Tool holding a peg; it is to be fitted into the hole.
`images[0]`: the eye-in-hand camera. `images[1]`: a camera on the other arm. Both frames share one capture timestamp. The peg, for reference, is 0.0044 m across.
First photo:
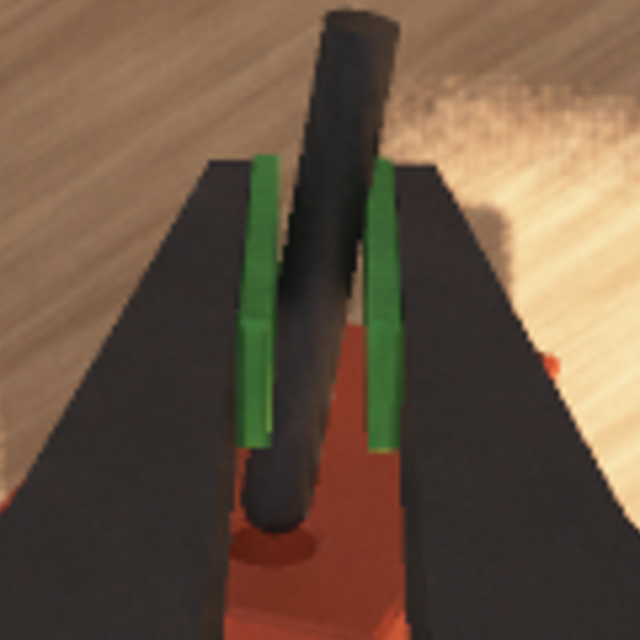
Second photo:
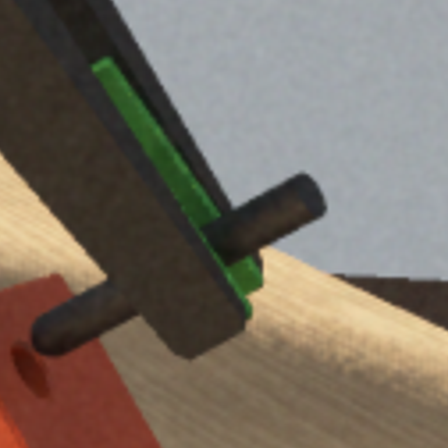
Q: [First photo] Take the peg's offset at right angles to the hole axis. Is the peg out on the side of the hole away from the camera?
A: No
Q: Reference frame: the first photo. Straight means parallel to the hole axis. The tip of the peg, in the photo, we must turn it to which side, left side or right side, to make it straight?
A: right
